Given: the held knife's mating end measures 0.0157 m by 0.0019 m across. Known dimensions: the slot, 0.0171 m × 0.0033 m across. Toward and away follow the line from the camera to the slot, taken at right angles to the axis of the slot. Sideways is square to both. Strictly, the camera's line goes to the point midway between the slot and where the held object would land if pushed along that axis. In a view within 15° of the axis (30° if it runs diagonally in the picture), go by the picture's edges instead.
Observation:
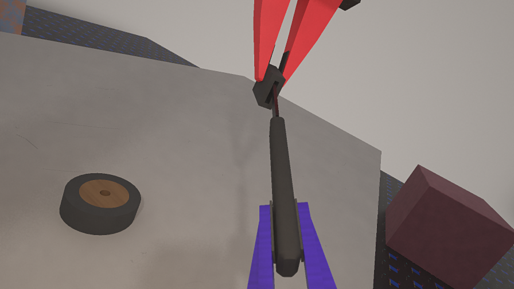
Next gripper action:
Tilt the held knife's tail end 11 degrees right and 3 degrees towards the camera, pivoting on its tip. Turn it 24 degrees clockwise, as seen from its tail end. Move the held knife 1.6 mm left and 1.2 mm away from the camera. Then push it straight in.
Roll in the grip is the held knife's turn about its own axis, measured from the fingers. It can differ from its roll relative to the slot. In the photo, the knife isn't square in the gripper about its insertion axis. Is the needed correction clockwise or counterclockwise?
Counterclockwise
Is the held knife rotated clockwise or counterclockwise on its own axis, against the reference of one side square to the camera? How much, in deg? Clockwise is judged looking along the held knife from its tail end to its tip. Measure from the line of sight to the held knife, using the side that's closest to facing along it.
clockwise, 8 degrees
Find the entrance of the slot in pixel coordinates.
(271, 92)
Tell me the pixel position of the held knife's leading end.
(273, 90)
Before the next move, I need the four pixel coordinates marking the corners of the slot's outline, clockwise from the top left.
(275, 80), (279, 82), (268, 104), (264, 102)
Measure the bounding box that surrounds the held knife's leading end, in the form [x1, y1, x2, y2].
[272, 83, 274, 97]
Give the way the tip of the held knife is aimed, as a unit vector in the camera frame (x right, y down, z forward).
[0.00, -0.63, 0.78]
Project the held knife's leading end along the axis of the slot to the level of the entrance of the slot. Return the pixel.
(273, 90)
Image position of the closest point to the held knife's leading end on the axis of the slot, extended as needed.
(272, 93)
